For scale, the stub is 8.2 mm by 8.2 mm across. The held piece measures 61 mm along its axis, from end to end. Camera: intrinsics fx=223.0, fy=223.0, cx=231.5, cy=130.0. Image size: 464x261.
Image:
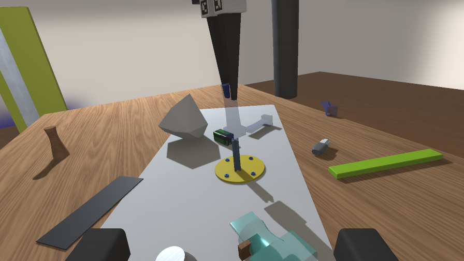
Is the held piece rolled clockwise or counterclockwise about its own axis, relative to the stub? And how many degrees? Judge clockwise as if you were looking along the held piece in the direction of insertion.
Hard to tell from this view: somewhere between 22° counterclockwise and 51° counterclockwise. A closer look or another angle would help.
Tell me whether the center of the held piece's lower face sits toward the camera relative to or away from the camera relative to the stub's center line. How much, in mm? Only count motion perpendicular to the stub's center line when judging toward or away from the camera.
Unclear from this view: probably between 6.0 mm toward and 7.0 mm away. A closer look or another angle would help.
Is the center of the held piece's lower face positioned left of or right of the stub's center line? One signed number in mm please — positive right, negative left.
+0.6
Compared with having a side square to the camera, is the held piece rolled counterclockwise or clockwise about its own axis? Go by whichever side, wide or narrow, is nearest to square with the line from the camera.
counterclockwise
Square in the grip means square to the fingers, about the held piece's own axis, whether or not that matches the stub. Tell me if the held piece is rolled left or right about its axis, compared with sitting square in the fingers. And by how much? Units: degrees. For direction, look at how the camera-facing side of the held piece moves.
Hard to tell from this view: probably between 11° left and 18° right. I'd look again from closer, or from another side.
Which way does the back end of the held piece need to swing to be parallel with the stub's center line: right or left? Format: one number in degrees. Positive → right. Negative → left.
+2
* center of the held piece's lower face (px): (235, 134)
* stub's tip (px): (235, 139)
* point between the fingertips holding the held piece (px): (230, 98)
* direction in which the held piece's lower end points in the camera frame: [0.12, 0.91, 0.41]
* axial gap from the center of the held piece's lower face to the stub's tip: 8.0 mm
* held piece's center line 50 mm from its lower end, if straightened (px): (231, 93)
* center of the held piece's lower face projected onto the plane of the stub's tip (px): (235, 140)
